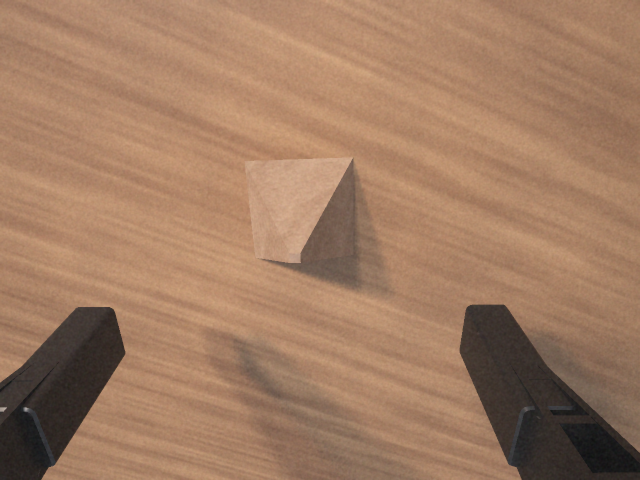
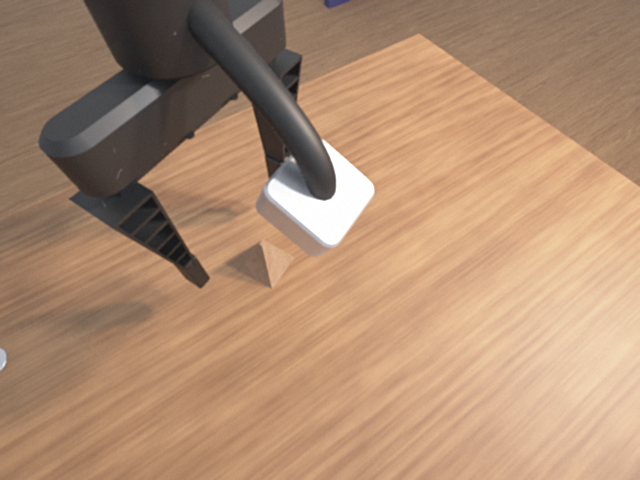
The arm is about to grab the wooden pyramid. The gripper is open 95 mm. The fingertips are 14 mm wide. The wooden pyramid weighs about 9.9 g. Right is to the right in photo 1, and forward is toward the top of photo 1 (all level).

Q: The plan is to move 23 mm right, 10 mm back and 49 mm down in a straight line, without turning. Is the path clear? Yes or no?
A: No
